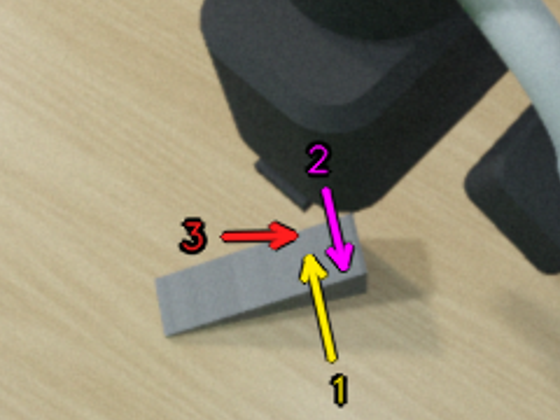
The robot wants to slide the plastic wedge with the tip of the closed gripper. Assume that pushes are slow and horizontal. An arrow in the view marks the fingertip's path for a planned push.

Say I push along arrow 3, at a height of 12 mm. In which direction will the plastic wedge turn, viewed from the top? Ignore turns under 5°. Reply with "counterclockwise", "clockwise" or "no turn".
no turn
